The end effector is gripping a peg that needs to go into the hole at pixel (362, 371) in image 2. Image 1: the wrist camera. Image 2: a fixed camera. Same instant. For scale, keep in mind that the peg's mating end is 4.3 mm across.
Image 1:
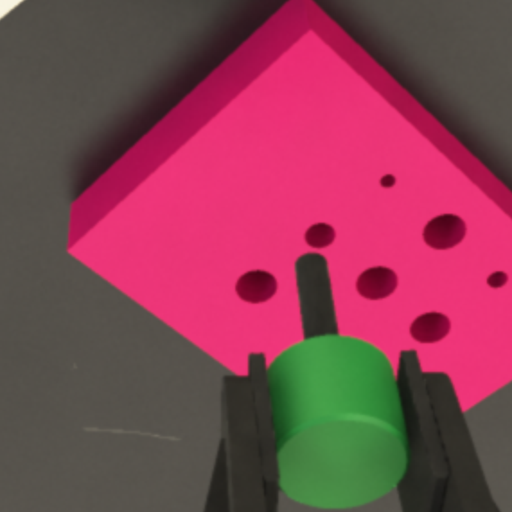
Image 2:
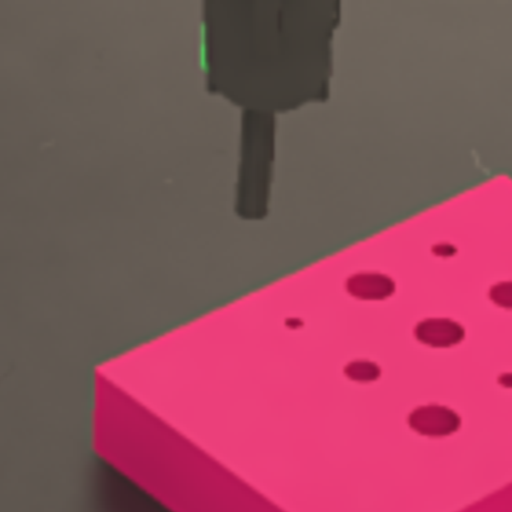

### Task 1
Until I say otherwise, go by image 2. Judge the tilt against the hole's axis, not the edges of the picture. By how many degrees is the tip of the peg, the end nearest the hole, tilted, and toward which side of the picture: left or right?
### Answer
2° to the left
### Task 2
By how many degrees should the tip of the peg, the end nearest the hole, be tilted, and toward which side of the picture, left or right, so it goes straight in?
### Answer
2° to the right
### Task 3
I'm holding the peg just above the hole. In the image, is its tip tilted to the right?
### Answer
No
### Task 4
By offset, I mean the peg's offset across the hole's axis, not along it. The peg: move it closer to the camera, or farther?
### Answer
Farther
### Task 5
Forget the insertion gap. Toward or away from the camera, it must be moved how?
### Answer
Away from the camera
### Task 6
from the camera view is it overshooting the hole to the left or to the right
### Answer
to the left
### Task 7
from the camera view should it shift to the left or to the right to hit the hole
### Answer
to the right
